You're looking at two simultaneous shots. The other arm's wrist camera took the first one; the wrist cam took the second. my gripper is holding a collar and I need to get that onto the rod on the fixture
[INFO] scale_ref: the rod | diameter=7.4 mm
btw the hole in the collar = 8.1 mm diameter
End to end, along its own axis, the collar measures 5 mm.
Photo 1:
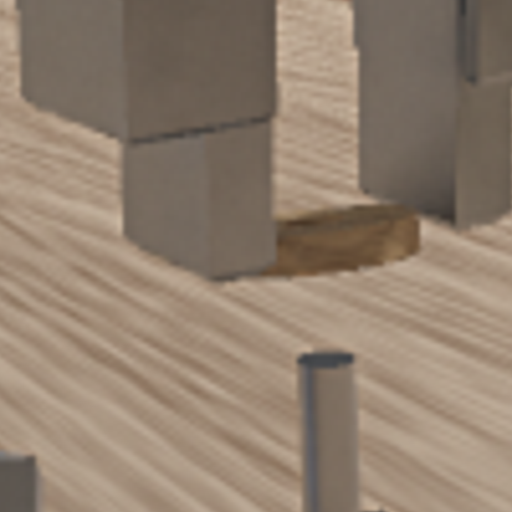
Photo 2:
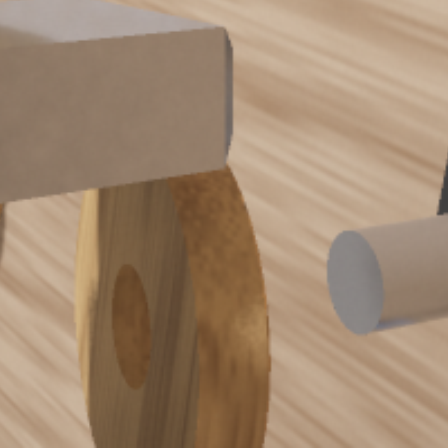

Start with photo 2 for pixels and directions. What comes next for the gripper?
Tilt the collar's rear end 3° toward the bottom of the picture and 7° to the near side, pivoting on its leading end. Move the collar 0.001 m to the near side. Then guide it straight on.
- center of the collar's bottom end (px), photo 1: (314, 260)
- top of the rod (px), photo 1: (326, 359)
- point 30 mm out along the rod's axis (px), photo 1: (316, 118)
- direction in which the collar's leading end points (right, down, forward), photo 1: [0.11, 0.99, 0.13]
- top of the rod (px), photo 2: (354, 282)
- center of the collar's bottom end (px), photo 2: (198, 318)
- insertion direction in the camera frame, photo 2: [0.84, 0.01, 0.55]
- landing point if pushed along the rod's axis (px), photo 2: (350, 289)
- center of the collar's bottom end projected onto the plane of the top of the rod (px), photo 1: (318, 359)
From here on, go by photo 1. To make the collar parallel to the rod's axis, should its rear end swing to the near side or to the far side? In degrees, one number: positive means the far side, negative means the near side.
-7
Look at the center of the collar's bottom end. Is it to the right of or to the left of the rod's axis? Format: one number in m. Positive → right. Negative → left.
-0.001
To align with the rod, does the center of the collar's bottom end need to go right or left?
right
